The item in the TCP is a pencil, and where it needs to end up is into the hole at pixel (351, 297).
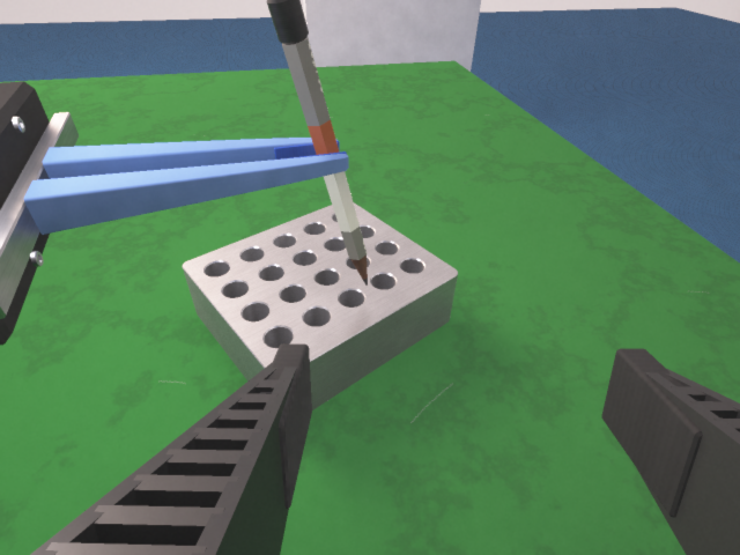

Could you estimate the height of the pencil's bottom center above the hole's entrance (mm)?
9

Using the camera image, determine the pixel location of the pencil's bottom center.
(366, 284)

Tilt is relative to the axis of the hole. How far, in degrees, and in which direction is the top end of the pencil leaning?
12° to the left

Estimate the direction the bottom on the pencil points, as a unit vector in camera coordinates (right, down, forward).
[0.19, 0.67, 0.72]

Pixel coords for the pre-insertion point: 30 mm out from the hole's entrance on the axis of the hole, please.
(351, 249)

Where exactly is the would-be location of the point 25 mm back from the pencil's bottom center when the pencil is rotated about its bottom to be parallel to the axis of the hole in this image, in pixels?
(367, 243)

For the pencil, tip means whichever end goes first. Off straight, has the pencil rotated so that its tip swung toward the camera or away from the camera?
Away from the camera

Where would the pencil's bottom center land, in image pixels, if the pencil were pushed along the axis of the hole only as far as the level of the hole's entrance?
(366, 298)

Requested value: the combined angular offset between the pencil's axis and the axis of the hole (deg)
14
